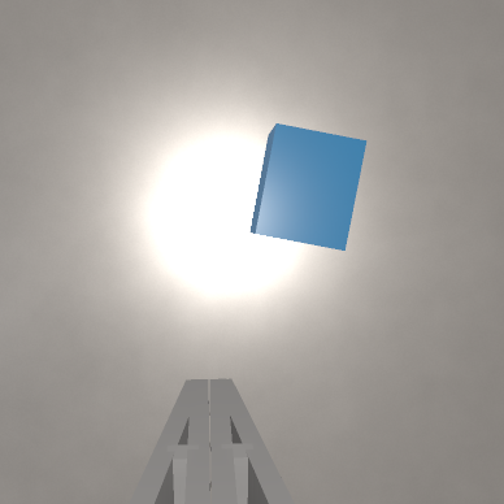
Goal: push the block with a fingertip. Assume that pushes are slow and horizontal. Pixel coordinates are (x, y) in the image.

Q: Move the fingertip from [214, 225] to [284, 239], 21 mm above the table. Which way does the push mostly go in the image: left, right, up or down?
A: right

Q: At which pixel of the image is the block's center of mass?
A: [304, 189]

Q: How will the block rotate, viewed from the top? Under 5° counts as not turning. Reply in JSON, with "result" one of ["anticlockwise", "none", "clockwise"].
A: {"result": "anticlockwise"}
